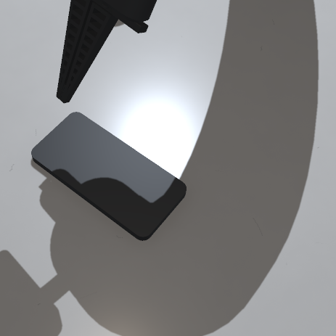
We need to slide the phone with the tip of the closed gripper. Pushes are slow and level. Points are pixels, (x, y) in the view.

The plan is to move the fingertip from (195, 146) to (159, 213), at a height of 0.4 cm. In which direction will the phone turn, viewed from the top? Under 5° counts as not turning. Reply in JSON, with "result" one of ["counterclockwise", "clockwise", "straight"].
{"result": "clockwise"}
